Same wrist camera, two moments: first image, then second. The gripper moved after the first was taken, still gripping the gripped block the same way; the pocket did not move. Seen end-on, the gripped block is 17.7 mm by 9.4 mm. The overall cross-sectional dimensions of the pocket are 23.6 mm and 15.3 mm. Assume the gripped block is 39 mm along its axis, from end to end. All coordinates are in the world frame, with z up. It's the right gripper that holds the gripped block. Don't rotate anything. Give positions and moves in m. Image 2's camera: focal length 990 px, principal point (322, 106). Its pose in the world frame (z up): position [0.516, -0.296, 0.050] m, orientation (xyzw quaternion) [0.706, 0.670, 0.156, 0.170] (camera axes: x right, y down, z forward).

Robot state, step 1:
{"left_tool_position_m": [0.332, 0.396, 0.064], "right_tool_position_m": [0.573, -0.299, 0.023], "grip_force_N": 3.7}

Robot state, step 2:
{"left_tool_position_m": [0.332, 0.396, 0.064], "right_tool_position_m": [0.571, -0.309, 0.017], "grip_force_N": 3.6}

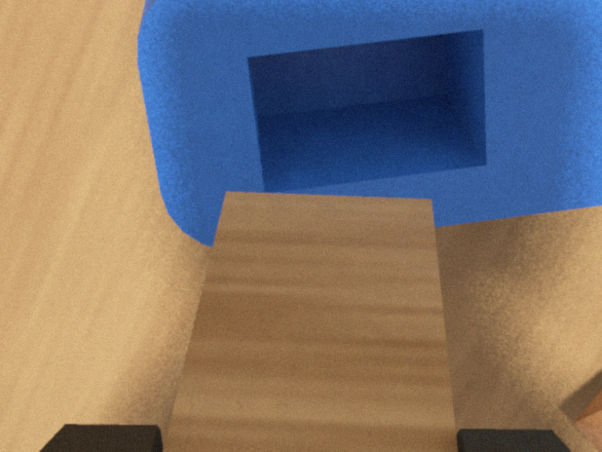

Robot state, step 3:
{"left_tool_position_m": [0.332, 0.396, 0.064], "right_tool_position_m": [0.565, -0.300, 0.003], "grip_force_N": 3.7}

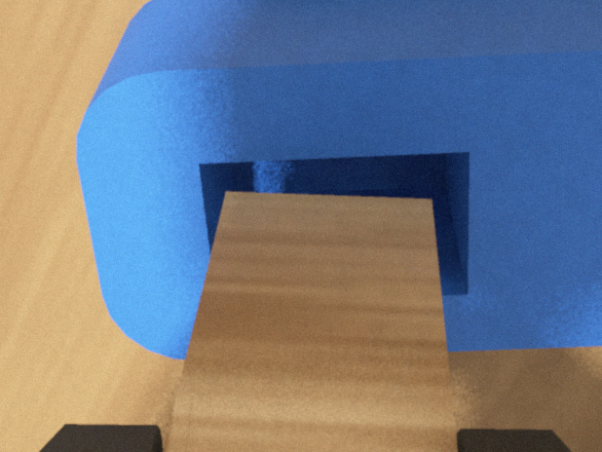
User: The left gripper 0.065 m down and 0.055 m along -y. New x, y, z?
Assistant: [0.332, 0.341, -0.001]
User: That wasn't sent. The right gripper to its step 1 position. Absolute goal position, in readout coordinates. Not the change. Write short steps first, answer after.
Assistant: Now at [0.565, -0.300, 0.003]
Move by [0.008, 0.001, 0.020]
x: 0.565 + 0.008 = 0.573
y: -0.300 + 0.001 = -0.299
z: 0.003 + 0.020 = 0.023
So: [0.573, -0.299, 0.023]
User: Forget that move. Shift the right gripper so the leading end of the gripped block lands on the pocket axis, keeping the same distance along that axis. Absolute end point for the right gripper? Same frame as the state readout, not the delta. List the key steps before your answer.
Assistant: Now at [0.565, -0.300, 0.003]
Move by [0.000, 0.001, 0.000]
x: 0.565 + 0.000 = 0.565
y: -0.300 + 0.001 = -0.299
z: 0.003 + 0.000 = 0.003
So: [0.565, -0.299, 0.003]
